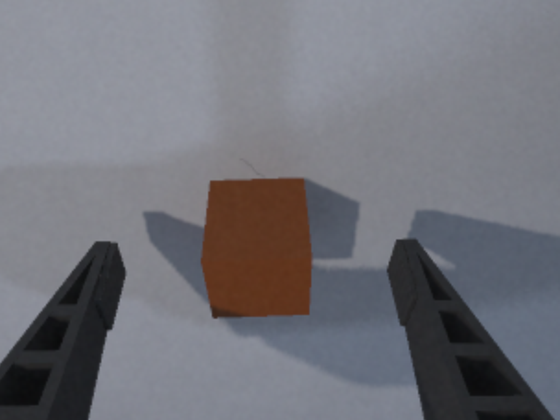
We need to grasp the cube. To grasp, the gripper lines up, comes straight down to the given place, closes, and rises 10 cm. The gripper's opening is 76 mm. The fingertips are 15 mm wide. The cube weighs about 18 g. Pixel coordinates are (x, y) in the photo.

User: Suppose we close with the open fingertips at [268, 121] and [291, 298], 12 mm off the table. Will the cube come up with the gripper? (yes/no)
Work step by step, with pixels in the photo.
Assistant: Way in: clear.
The fingers overlap it by 15 mm from their tips.
Width at the pads: 27 mm
Once gripped, the pads press on it head-on.
Weight: about 18 g
Center of mass: [258, 246], 9 mm horizontally from the middle of where it's gripped
The pads can hold that.
Answer: yes
